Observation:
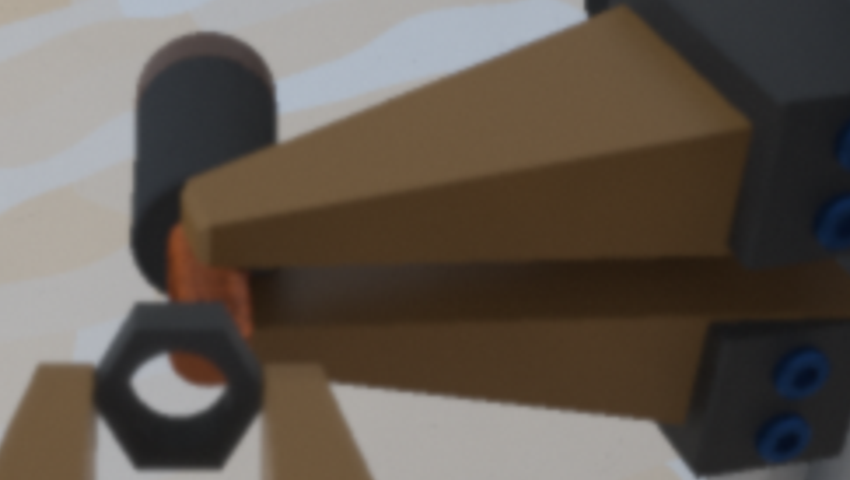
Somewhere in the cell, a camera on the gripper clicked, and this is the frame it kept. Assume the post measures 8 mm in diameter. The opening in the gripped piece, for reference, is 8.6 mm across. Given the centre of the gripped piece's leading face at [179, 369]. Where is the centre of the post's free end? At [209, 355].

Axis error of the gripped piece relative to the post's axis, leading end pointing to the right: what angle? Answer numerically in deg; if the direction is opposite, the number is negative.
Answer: 0
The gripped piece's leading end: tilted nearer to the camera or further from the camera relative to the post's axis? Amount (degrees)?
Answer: 13° further
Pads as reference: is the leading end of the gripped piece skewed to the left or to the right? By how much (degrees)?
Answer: 0°
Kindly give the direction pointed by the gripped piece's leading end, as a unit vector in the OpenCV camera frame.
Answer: [0.01, -0.45, 0.89]
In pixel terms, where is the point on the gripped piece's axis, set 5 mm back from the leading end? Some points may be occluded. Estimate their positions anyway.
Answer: [178, 392]
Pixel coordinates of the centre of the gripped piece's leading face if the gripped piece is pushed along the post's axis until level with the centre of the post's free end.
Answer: [179, 326]
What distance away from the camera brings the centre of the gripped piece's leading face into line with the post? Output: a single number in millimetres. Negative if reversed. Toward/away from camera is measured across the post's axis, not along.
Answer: 3.2
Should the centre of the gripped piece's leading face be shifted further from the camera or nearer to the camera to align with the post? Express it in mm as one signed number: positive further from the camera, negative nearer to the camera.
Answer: 3.2
